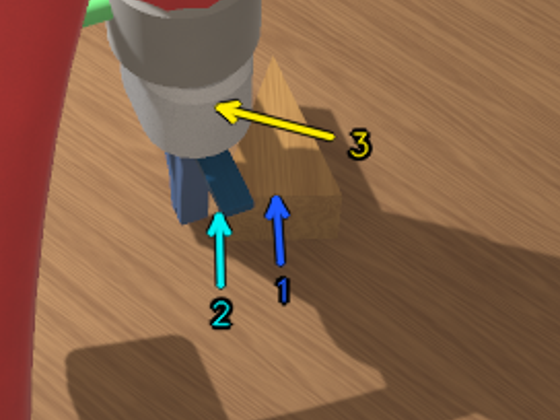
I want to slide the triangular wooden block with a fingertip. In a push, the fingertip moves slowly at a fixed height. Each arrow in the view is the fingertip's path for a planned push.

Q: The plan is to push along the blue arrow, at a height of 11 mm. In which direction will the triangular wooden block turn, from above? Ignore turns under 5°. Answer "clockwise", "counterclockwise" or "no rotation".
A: no rotation

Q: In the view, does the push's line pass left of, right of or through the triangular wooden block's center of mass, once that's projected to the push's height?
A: Through it

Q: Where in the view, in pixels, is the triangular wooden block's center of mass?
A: [276, 170]

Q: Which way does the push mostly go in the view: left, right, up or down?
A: up

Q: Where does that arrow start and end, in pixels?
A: From [280, 262] to [276, 199]
